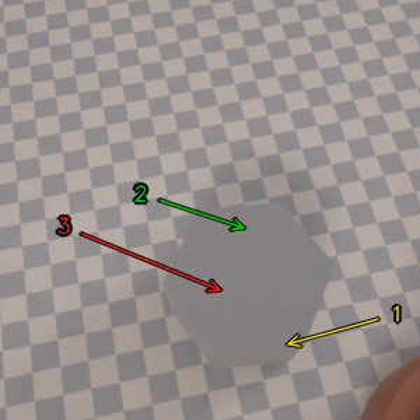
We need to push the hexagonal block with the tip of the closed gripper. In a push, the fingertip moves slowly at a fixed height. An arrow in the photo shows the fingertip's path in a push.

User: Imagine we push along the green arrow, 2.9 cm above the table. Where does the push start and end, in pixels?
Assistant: From (159, 200) to (243, 227)

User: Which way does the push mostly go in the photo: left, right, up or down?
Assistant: right

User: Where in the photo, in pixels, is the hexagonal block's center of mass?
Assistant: (246, 288)

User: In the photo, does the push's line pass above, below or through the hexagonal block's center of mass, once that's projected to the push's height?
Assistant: Above it

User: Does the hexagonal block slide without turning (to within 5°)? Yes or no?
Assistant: No
